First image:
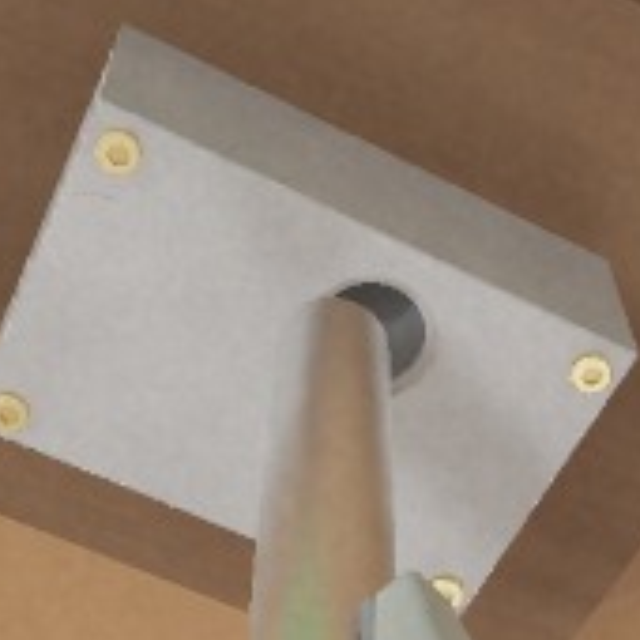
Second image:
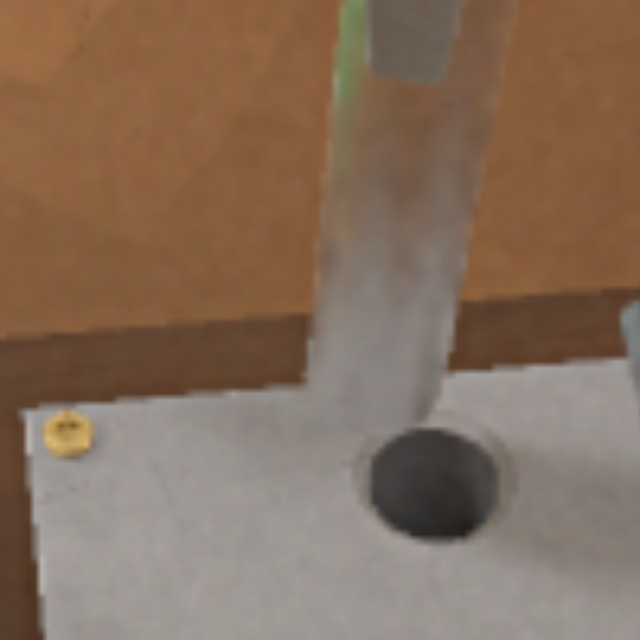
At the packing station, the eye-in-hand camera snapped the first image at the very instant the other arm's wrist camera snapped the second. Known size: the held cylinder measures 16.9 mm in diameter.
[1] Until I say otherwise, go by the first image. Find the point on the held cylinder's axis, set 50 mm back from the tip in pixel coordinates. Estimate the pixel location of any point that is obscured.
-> (325, 545)

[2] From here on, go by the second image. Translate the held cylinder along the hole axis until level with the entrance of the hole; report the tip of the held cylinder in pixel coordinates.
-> (363, 458)

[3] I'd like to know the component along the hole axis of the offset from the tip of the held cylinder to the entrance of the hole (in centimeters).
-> 1.61 cm

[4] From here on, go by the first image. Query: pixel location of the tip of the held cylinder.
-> (330, 345)

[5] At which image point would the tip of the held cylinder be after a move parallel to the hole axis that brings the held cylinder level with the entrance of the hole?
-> (329, 297)

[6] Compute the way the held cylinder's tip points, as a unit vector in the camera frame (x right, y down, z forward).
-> [0.03, -0.64, 0.77]

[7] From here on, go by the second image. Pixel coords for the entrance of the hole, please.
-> (435, 475)

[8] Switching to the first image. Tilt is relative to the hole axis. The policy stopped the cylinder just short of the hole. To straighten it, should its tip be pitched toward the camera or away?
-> Its tip should be pitched away from the camera.

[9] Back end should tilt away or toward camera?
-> toward

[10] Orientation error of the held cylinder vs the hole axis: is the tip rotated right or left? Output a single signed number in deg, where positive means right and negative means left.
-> 1

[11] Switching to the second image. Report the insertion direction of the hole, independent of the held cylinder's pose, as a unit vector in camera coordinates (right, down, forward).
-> [-0.06, 0.51, 0.86]

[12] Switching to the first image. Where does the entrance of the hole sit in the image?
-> (370, 340)

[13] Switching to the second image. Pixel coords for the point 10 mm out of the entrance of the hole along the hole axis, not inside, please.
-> (443, 432)

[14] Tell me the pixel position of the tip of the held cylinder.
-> (372, 385)

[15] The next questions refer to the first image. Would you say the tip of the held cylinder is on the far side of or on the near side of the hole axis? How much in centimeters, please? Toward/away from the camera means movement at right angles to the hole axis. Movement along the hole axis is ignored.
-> Near side, 0.75 cm

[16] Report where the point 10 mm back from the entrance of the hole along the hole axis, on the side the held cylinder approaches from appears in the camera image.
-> (371, 370)

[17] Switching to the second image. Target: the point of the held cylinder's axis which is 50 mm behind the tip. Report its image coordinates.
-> (412, 117)

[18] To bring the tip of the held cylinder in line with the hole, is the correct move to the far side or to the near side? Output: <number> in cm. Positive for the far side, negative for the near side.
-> -0.10

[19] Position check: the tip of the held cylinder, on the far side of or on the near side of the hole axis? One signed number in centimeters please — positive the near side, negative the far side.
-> -0.10
